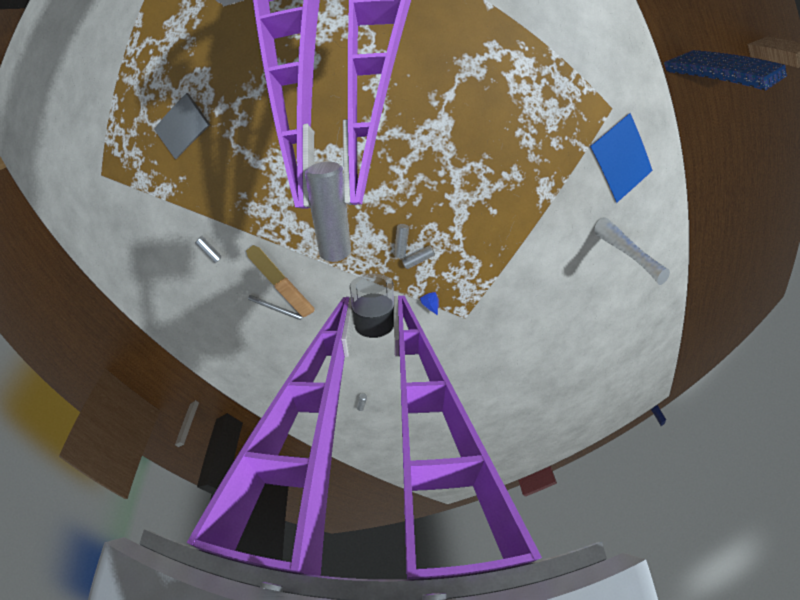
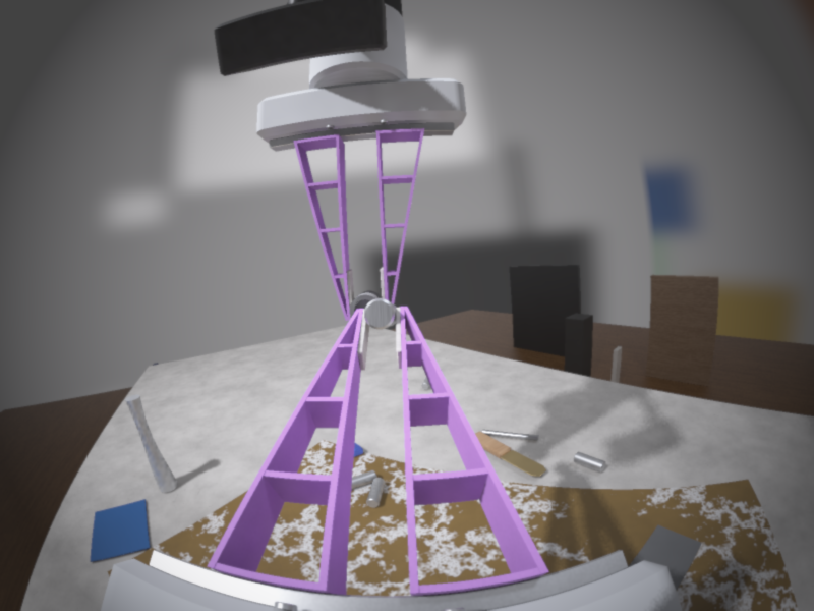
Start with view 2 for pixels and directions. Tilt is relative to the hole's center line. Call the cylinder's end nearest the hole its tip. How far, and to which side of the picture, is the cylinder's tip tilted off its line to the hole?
2° to the right
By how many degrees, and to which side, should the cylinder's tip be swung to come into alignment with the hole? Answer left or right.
2 degrees, left
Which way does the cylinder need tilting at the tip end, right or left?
Left
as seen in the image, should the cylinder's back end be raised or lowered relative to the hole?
it should be lowered.
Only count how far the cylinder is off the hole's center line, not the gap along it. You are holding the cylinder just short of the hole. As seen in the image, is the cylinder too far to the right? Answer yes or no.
Yes
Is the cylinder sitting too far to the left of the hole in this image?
No
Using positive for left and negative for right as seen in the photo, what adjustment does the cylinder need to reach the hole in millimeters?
+14.3 mm
